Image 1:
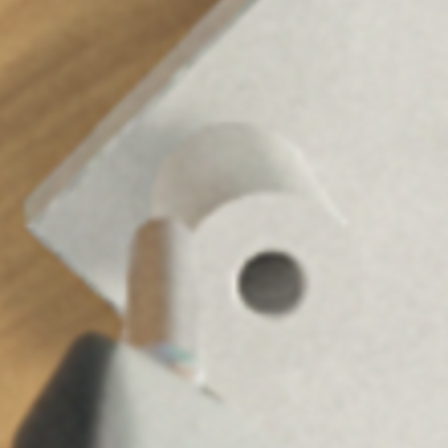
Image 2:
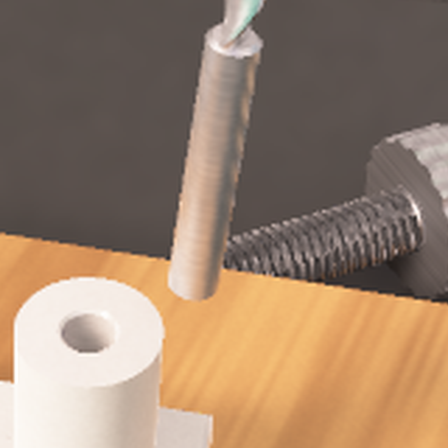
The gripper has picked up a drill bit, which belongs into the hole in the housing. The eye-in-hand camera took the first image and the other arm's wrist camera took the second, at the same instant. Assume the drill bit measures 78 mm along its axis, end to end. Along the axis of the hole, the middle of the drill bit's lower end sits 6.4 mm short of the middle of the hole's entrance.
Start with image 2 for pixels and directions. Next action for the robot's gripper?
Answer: Tilt the drill bit's tail end 4 degrees to the left and 3 degrees toward the viewer, pivoting on its leading end. Shift the drill bit 11.5 mm to the left and 1.6 mm toward the viewer. Then guide it straight in.

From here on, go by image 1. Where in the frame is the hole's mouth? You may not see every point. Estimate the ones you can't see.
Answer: (270, 284)

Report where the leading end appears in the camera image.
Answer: (162, 248)

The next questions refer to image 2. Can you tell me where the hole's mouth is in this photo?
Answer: (88, 330)

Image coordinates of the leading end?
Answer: (192, 286)

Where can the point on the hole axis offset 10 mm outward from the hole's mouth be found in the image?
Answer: (90, 268)

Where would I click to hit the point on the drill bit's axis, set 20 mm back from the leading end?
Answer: (215, 149)

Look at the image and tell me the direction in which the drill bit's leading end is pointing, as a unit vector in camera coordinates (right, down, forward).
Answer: [-0.14, 0.81, 0.57]

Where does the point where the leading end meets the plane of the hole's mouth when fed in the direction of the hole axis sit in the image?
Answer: (189, 325)

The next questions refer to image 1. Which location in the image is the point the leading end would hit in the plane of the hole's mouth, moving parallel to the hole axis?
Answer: (157, 228)

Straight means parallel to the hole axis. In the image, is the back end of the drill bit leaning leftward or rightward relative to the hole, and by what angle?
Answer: Leftward, 4°

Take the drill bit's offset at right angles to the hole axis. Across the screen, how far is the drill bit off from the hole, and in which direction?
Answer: 7.8 mm to the left

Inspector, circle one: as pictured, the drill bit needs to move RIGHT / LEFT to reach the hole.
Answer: Right

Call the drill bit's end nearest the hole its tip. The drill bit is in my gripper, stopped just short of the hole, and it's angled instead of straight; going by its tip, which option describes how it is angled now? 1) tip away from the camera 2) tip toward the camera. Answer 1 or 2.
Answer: 1

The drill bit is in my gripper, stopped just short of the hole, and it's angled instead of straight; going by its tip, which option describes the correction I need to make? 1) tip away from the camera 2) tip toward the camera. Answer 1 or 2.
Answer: 2
